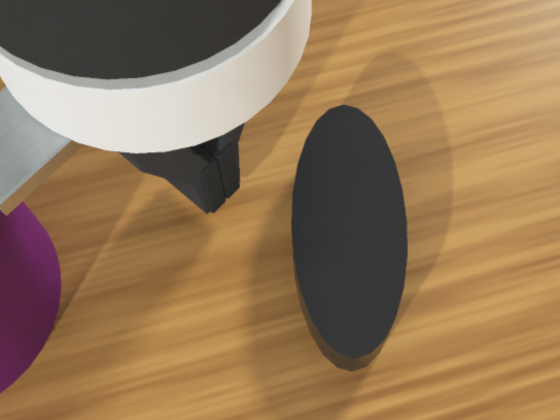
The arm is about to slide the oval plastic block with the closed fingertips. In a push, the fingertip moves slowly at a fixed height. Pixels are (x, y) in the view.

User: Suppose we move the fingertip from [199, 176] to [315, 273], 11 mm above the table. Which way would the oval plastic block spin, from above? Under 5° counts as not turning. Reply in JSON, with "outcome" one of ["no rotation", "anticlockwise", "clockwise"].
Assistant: {"outcome": "anticlockwise"}
